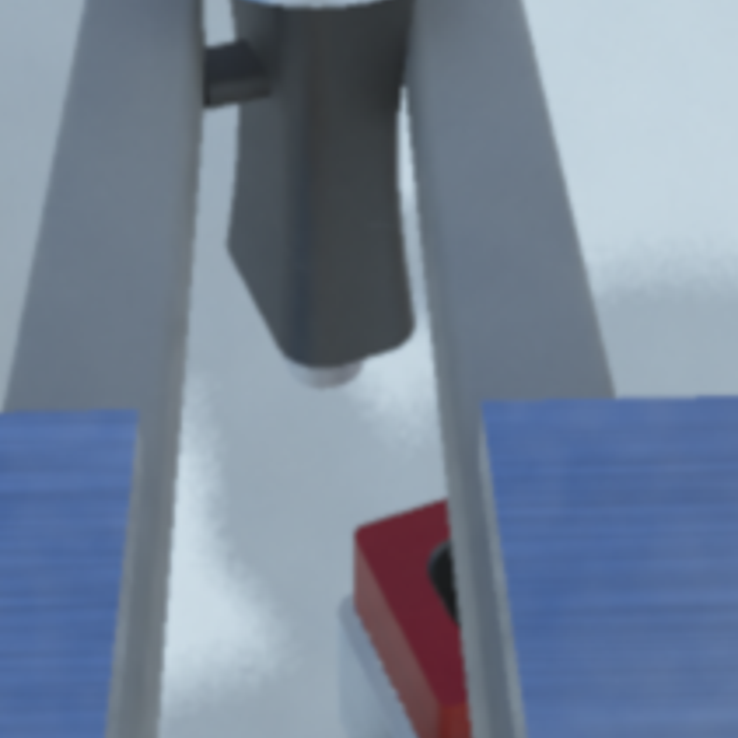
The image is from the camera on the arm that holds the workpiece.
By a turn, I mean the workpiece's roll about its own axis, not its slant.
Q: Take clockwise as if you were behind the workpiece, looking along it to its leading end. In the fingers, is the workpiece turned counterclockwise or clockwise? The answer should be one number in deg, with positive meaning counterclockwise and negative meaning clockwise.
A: +20
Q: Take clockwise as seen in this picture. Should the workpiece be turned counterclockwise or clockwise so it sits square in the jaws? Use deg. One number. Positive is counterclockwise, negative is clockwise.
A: -20
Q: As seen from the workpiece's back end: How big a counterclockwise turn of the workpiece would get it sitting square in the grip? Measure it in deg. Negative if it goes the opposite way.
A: -20
